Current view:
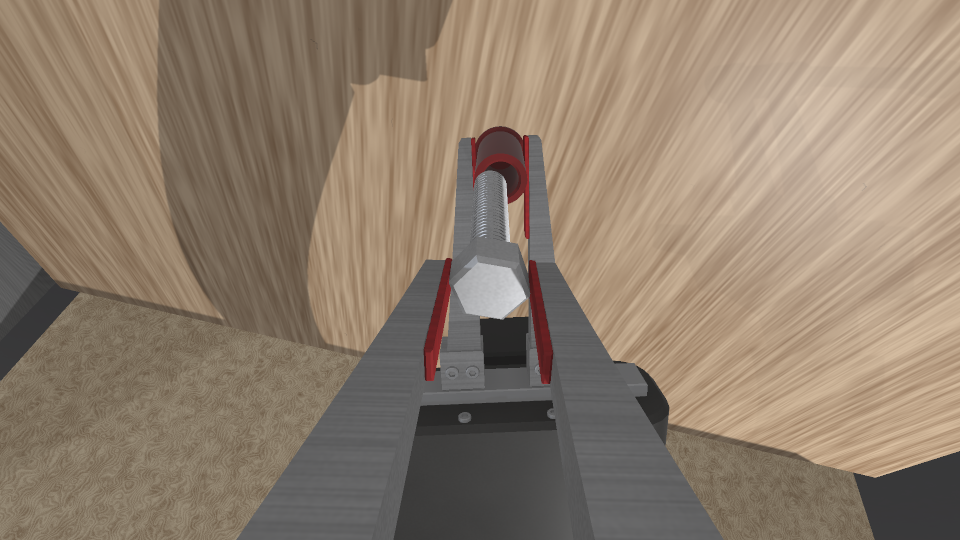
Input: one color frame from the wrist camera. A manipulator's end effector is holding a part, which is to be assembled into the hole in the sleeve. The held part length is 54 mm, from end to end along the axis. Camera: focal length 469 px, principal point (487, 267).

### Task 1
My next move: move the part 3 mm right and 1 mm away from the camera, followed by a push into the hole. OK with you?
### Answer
No. Tilt the part's back end 7° toward the camera, pivoting on its tip. Then make that move, and guide it straight in.
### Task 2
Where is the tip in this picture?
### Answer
(490, 185)
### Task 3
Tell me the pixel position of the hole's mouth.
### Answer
(500, 179)
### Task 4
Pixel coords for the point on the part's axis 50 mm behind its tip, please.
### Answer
(490, 281)
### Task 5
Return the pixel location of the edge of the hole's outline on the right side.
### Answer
(518, 180)
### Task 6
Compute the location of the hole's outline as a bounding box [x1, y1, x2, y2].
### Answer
[482, 162, 518, 197]
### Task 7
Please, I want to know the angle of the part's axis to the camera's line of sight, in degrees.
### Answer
24°
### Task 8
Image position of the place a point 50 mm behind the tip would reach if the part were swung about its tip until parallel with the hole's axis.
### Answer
(487, 259)
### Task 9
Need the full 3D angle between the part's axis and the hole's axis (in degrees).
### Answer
7°
